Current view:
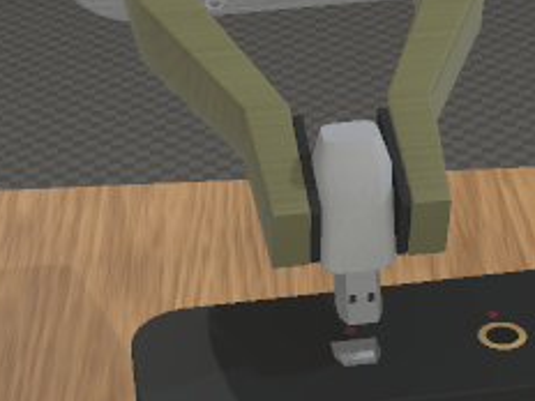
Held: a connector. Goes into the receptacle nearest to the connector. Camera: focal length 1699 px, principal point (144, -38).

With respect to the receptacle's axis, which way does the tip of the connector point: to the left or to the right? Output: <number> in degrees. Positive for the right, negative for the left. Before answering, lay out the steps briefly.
Tip at (360, 313)
30 mm back along its center line: (352, 172)
If it were straight, that would be at (354, 172)
The difference has a component of 2.2 px to the left
At about 5.54 px/mm, that's 2.2 / 5.54 = 0.4 mm
Its top leans asin(0.4 / 30) = 1° that way, so its tip points to the right
Answer: 1

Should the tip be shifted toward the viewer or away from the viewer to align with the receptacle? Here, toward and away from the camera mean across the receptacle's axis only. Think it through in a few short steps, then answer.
Tip at (360, 313), receptacle at (357, 352)
Gap along the axis ≈ 6.3 mm
Pushed straight in, it lands at (361, 342)
Its miss has a component of 9.7 px away from the viewer
Scale that way ≈ 3.04 px/mm
Offset = 9.7 / 3.04 = 3.2 mm
Answer: Toward

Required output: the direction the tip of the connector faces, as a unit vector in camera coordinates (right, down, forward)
[0.09, 0.93, 0.36]

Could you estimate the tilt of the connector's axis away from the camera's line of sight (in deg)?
57 degrees

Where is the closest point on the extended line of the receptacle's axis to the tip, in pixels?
(356, 323)
